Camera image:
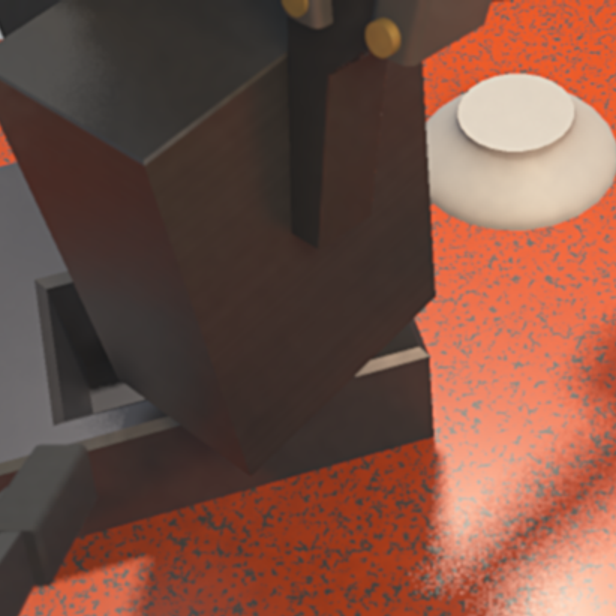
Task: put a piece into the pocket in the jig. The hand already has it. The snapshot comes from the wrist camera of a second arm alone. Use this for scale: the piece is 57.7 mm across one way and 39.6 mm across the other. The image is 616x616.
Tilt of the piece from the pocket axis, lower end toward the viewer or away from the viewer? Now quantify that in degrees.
1 deg toward

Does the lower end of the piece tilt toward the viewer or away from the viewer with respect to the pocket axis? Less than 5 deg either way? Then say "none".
none

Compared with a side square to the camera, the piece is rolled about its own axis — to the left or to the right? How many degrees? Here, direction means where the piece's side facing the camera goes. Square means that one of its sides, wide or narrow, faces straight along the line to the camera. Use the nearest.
36 deg right

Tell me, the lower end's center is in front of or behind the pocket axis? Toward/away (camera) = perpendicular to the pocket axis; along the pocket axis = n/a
in front

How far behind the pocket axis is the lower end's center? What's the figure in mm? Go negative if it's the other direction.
-22.3

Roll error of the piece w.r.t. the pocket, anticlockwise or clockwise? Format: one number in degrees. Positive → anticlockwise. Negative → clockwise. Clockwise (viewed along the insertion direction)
34

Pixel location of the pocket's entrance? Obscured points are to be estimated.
(177, 313)

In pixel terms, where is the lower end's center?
(279, 338)

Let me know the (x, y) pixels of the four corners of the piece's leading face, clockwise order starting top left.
(121, 380), (303, 223), (433, 298), (251, 475)

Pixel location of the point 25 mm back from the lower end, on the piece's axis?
(259, 257)

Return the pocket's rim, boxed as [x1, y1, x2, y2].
[43, 221, 321, 416]

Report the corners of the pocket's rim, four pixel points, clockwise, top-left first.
(43, 283), (281, 221), (321, 345), (61, 416)

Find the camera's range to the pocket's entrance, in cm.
24.8 cm

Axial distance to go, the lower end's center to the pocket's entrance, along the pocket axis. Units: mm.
7.7 mm

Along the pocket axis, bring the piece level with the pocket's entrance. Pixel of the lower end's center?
(285, 360)
